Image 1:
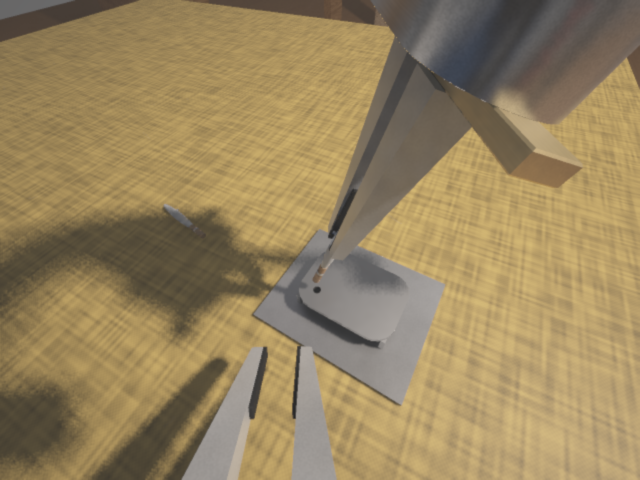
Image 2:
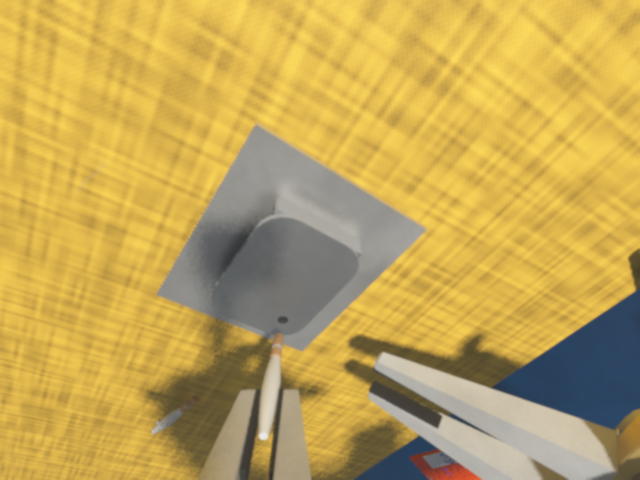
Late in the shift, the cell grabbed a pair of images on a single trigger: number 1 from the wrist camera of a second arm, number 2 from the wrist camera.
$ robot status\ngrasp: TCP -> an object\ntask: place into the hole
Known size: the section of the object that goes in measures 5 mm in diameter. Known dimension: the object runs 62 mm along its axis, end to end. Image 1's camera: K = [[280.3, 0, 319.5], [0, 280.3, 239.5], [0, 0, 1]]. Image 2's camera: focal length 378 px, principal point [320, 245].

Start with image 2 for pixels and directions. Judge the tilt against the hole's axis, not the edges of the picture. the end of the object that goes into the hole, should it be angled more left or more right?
left
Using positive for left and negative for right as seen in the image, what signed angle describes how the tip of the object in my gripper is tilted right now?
-3°
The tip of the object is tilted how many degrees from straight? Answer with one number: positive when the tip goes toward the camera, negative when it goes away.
-19°
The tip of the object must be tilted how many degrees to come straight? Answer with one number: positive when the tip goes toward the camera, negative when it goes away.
+19°
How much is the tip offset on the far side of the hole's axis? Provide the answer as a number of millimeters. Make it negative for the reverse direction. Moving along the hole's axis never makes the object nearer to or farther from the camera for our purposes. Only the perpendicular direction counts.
0.6
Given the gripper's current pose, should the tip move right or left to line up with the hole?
right
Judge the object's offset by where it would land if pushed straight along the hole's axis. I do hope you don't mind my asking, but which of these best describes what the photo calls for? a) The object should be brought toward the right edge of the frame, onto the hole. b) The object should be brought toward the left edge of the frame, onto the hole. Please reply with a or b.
a
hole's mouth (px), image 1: [317, 289]
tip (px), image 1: [315, 280]
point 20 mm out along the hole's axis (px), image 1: [316, 275]
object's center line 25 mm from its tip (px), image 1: [327, 259]
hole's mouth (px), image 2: [282, 319]
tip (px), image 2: [278, 337]
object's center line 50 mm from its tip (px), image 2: [267, 411]
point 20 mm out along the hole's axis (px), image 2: [280, 352]
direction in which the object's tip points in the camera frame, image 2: [-0.02, -0.32, 0.95]
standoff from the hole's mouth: 10.9 mm
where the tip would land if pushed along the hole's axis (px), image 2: [279, 320]
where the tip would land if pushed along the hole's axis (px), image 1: [316, 287]
